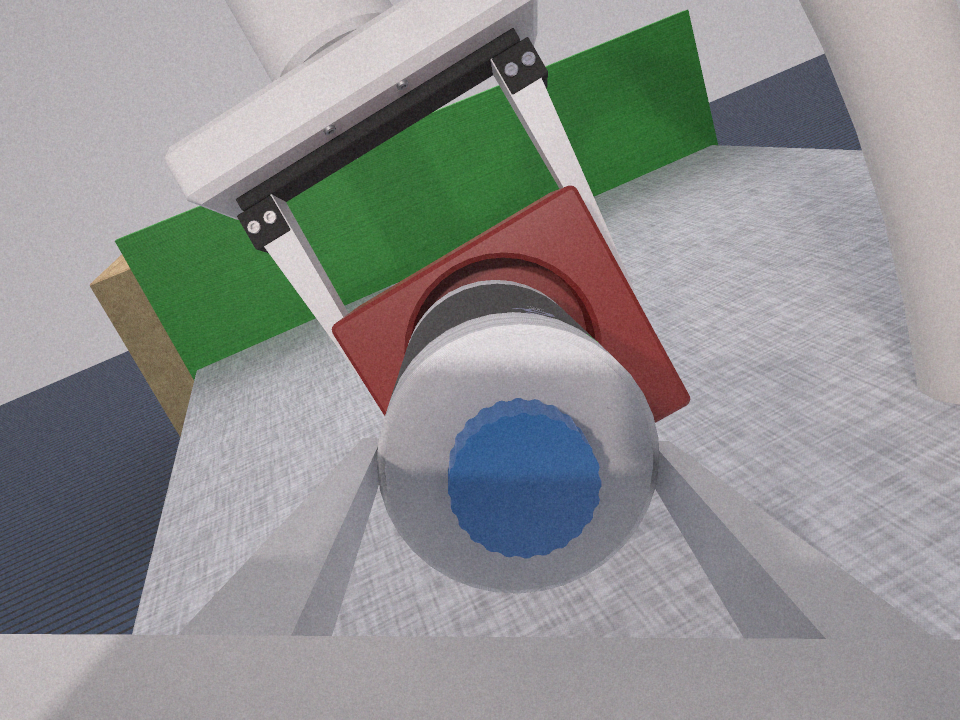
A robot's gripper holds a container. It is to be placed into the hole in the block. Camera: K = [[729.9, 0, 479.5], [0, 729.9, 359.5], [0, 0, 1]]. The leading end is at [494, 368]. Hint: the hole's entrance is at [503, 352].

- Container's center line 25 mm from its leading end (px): [498, 385]
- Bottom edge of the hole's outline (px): [502, 442]
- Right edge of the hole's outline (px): [596, 352]
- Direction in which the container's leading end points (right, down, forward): [-0.04, -0.21, 0.98]
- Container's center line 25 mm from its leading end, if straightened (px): [496, 383]
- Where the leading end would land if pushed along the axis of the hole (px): [493, 361]
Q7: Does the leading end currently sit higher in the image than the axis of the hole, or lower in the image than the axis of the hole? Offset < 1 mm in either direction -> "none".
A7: Lower
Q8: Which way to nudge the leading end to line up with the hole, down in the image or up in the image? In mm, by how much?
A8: 3.4 mm up
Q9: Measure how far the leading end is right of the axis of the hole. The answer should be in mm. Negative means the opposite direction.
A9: -3.7
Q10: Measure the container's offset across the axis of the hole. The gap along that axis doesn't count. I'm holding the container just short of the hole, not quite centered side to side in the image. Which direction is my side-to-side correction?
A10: Rightward.
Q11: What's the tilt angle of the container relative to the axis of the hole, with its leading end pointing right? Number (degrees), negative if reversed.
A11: -1
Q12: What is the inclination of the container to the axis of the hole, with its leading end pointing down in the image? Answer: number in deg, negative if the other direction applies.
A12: -1
